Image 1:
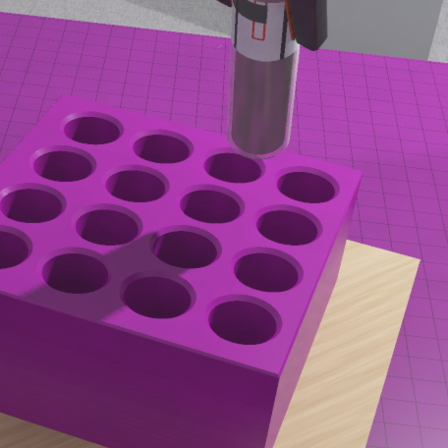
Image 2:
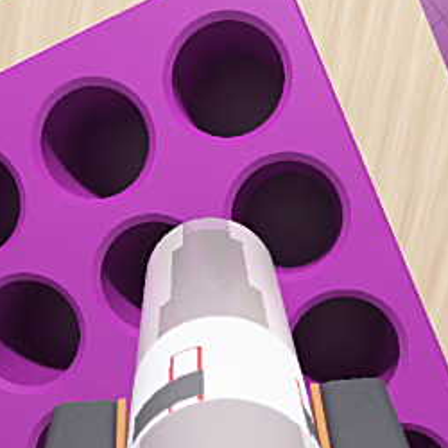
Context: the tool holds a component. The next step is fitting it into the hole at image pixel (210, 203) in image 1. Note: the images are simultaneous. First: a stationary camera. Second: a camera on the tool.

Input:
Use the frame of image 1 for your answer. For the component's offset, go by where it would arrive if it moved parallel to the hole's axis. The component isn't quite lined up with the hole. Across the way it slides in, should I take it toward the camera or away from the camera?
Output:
away
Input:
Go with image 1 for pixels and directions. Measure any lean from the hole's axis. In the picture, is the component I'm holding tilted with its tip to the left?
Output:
No
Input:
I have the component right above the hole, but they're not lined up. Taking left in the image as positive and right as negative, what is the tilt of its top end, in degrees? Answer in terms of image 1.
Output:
3.9°
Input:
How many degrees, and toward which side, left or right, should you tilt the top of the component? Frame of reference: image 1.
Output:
3.9 degrees, right
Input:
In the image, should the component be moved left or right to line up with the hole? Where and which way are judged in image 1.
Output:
Left
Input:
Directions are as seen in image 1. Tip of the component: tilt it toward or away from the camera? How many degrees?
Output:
Toward, 17.0°
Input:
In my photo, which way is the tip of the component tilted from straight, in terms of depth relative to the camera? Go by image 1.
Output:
Away from the camera
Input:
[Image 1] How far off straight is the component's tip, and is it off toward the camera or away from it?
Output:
17.0°, away from the camera
